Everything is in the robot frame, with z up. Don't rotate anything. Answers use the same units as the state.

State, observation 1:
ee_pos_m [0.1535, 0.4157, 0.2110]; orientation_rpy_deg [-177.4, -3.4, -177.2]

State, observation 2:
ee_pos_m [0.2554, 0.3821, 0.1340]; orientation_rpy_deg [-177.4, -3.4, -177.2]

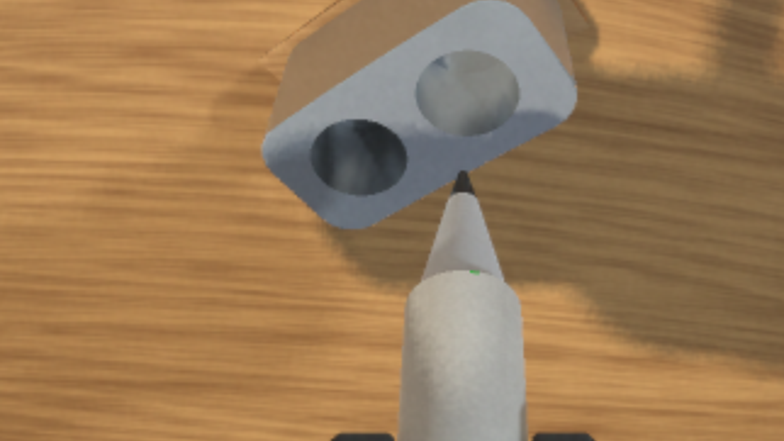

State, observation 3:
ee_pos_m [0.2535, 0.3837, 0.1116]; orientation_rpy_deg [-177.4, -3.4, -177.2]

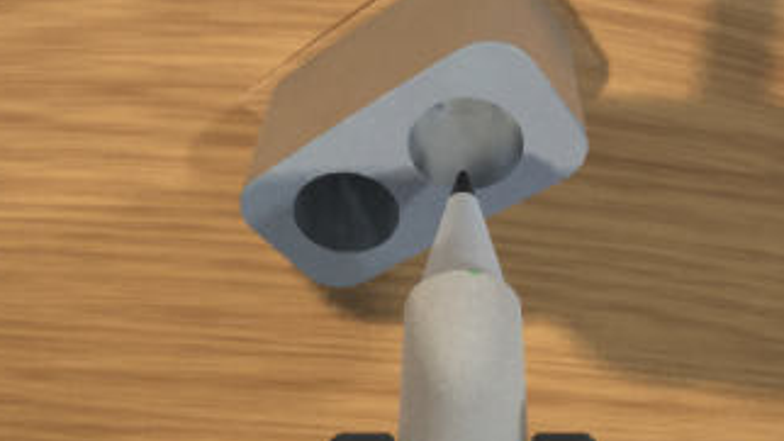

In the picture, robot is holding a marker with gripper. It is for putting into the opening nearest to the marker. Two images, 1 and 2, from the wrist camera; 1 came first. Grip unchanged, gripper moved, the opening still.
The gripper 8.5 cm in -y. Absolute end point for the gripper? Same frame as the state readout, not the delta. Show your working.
Now at [0.2535, 0.3837, 0.1116]
Move by [0.0000, -0.0850, 0.0000]
x: 0.2535 + 0.0000 = 0.2535
y: 0.3837 - 0.0850 = 0.2987
z: 0.1116 + 0.0000 = 0.1116
Answer: [0.2535, 0.2987, 0.1116]
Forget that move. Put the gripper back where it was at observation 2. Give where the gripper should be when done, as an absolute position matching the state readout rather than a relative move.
[0.2554, 0.3821, 0.1340]
